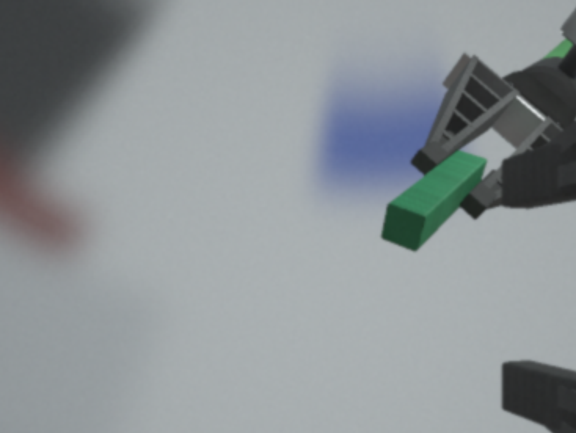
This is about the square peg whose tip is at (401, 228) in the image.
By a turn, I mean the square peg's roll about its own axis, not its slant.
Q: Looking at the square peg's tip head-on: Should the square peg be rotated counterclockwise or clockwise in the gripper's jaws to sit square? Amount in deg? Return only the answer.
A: clockwise, 24°

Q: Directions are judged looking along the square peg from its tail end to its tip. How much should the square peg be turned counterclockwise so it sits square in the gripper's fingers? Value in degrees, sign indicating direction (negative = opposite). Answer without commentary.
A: 24

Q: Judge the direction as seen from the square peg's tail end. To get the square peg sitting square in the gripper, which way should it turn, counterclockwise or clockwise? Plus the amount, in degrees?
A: counterclockwise, 24°

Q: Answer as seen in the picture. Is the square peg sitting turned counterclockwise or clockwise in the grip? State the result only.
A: counterclockwise
